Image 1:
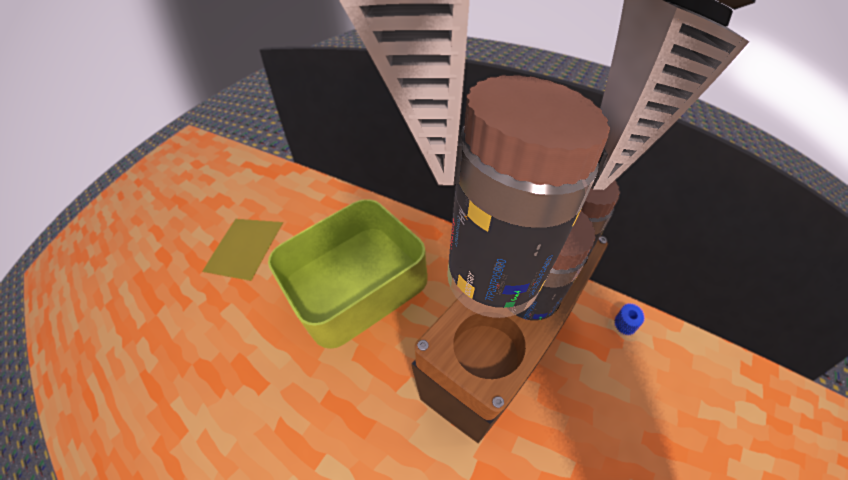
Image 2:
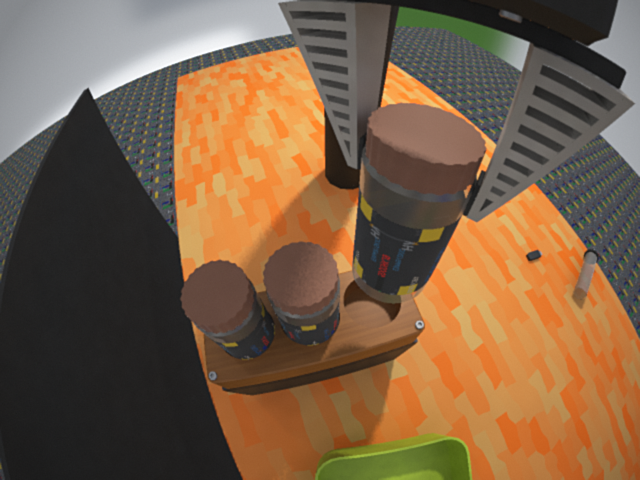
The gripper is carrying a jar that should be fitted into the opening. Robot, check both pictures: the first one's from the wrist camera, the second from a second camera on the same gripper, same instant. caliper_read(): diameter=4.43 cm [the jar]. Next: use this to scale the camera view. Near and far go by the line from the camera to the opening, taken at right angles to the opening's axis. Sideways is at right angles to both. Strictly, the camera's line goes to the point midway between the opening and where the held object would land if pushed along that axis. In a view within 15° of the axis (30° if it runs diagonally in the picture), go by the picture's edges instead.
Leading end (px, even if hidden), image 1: x=494, y=277
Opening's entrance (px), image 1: x=490, y=344
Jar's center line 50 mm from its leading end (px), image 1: x=516, y=201
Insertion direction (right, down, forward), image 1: [0.01, 0.64, 0.77]
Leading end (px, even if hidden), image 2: x=390, y=269
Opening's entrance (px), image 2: x=372, y=300
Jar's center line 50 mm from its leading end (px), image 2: x=408, y=207
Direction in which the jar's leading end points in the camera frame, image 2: [0.00, 0.62, 0.78]
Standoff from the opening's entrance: 64 mm
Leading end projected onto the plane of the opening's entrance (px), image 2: x=376, y=312
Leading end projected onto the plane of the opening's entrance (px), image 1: x=477, y=333

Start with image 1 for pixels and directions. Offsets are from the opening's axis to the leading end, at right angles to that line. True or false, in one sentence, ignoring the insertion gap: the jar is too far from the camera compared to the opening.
True, it is too far from the camera.

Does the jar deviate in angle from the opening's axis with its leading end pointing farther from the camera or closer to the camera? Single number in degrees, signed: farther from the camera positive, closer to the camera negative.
1.0

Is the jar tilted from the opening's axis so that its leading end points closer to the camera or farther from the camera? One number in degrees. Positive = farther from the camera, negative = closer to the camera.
1.0

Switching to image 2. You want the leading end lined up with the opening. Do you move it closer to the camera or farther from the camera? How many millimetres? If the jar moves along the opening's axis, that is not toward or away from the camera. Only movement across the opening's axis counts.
Farther, 9 mm
